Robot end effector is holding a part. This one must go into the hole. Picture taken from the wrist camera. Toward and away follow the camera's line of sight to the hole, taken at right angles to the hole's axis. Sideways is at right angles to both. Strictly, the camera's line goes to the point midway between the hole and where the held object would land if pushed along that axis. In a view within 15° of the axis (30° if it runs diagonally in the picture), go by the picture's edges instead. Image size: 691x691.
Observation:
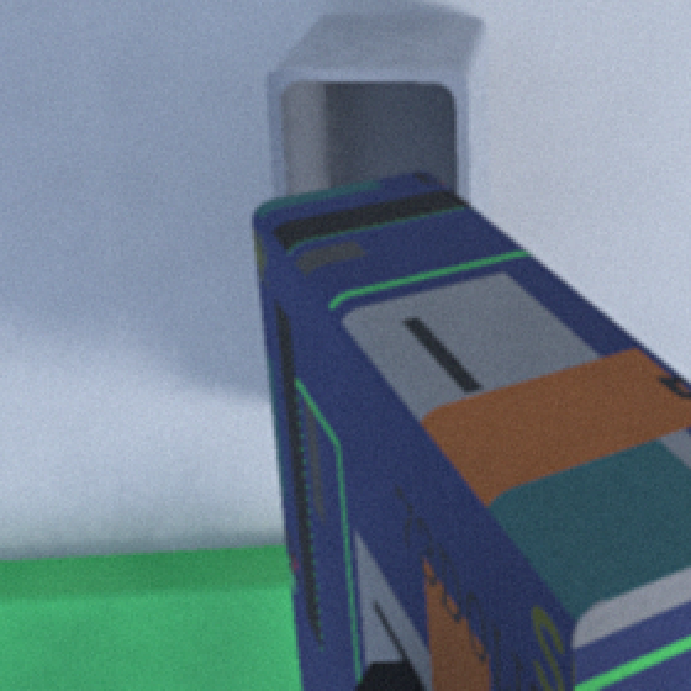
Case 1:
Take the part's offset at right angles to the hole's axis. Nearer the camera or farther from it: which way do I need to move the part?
Nearer the camera.
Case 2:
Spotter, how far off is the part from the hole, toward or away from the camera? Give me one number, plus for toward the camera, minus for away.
-1 mm
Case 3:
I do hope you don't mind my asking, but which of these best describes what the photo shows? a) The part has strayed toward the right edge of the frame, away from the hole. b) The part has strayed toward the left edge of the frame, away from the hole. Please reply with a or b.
a
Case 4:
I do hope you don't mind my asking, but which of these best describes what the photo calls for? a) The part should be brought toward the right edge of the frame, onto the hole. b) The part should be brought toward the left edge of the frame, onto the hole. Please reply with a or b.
b
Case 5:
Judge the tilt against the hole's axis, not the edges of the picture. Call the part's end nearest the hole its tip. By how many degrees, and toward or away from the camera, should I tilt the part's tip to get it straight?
12 degrees, toward the camera.
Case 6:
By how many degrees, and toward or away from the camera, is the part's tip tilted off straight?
12 degrees, away from the camera.
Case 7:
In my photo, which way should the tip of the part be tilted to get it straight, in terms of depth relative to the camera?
Toward the camera
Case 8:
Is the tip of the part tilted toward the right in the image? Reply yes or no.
no
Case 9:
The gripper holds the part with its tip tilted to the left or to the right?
The tip is tilted to the left.
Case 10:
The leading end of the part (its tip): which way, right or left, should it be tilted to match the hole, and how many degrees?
Right, 27°
